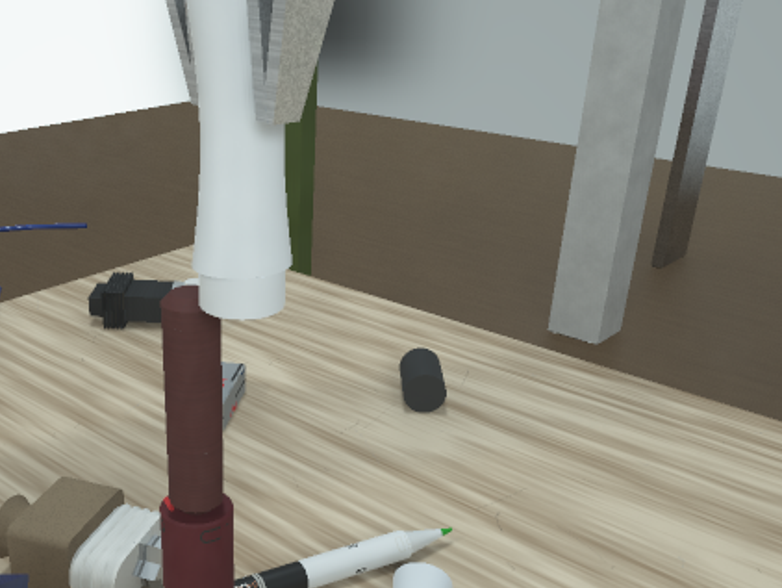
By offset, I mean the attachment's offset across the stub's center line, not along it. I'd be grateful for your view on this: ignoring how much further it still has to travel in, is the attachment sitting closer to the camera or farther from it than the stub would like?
closer
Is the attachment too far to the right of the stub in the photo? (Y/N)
Y
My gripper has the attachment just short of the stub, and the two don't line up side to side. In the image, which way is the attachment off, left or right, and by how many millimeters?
Right, 10.0 mm
